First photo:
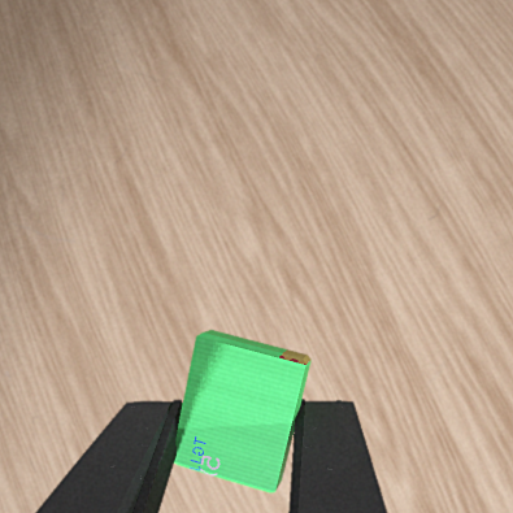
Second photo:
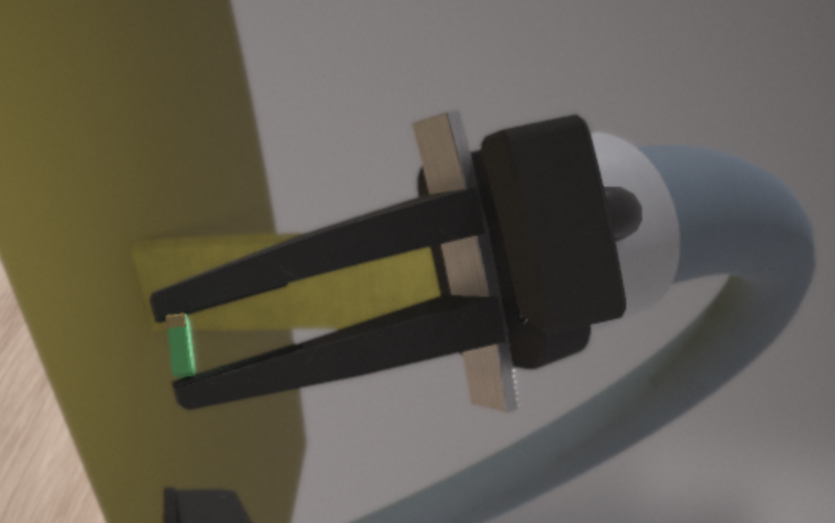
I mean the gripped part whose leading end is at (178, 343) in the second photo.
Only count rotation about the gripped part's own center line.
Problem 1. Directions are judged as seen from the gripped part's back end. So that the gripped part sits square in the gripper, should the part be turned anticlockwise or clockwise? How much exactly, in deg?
Clockwise, 7 deg

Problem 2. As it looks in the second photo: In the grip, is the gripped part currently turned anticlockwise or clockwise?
Clockwise
